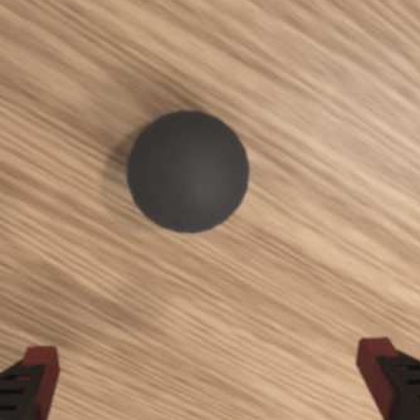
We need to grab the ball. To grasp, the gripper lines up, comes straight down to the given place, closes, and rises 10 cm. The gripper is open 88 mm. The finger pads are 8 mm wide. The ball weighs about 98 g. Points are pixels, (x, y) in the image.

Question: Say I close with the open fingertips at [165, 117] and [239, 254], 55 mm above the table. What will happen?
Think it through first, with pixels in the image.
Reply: Way in: clear.
The fingers overlap it by 13 mm from their tips.
They meet a corner or a slope.
That's too steep for friction to hold.
Answer: It slips out of the fingers as they lift.
